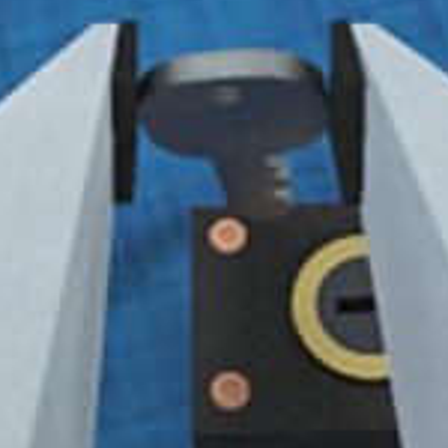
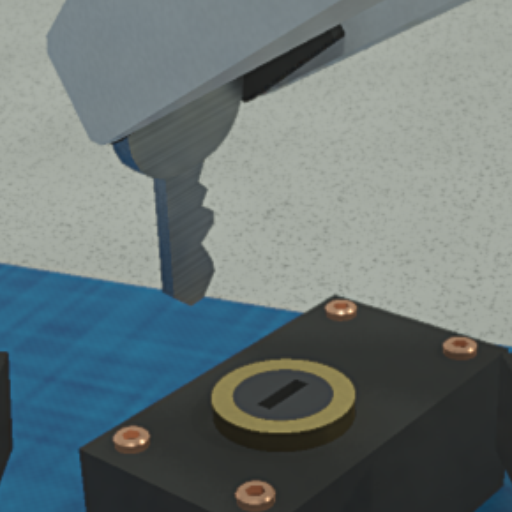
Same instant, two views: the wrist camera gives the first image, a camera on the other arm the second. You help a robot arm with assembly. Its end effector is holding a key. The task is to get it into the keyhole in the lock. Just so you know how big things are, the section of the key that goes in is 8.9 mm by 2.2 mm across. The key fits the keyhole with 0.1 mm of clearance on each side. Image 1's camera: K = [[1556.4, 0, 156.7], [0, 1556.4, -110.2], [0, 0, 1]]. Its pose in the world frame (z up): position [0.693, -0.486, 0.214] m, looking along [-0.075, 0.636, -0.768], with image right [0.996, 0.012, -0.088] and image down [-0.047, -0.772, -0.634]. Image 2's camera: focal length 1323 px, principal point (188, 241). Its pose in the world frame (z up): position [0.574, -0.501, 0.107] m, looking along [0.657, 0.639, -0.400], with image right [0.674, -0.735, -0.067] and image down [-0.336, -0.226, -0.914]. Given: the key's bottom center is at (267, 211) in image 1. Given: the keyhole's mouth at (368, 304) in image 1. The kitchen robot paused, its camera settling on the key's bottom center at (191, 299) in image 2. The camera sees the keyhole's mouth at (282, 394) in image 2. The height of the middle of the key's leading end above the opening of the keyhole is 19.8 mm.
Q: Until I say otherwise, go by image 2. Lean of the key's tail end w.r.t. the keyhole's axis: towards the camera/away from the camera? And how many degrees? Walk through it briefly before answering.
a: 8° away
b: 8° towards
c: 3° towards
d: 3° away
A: If it were straight, the key would be seen about 64° from end-on
It's seen about 56° from end-on
Its tail end leans 64 - 56 = 8° towards the camera, so its bottom points away from the camera
=> b
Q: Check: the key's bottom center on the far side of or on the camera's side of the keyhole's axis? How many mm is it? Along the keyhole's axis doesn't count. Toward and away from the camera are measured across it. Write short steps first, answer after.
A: Image 2: bottom at (191, 299), keyhole at (282, 394)
Image 1: bottom at (267, 211), keyhole at (368, 304)
Let g be the gap along the axis, d the offset away from image 2's camera, and s the offset to the right in image 2
s ≈ -12.2 mm
In image 2 it looks 13.4 mm out along the axis: 0.86 g + 0.5 d + 0.02 s = 13.4
In image 1 it looks -13.7 mm across the axis (right is positive): 0.66 d + 0.75 s = -13.7
Solving: g = 19.9 mm, d = -6.9 mm
=> camera's side, 6.9 mm
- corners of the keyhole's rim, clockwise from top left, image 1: (335, 297), (401, 295), (402, 312), (336, 313)
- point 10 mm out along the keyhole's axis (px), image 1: (369, 272)
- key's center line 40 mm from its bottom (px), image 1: (223, 74)
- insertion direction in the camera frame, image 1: [0.09, 0.63, 0.77]
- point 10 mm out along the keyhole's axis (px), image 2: (280, 334)
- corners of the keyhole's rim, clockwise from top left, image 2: (256, 404), (295, 379), (308, 384), (269, 409)
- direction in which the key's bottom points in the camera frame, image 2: [0.06, 0.85, 0.52]
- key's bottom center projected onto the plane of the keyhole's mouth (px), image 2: (200, 423)
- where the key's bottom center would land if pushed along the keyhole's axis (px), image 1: (272, 278)
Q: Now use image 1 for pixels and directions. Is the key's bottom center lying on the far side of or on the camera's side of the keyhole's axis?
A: far side
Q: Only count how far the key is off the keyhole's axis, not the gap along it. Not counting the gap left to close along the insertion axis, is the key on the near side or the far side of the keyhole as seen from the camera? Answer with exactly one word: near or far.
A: far
